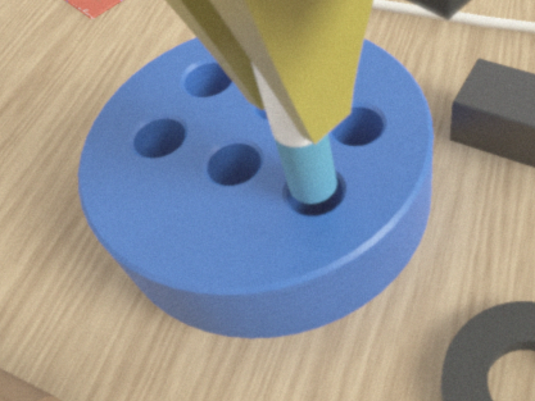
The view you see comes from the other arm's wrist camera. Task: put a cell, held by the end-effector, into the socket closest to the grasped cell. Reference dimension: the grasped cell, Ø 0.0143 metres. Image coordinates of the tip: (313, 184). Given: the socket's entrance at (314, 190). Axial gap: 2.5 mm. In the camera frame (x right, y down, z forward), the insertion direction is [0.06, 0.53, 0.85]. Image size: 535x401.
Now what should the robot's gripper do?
It's lined up and straight, so guide it straight in.
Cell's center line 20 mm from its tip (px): (302, 139)
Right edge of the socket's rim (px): (341, 183)
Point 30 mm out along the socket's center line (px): (297, 121)
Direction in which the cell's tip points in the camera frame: [0.05, 0.53, 0.85]
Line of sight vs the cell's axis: 38 degrees
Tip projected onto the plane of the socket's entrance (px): (314, 189)
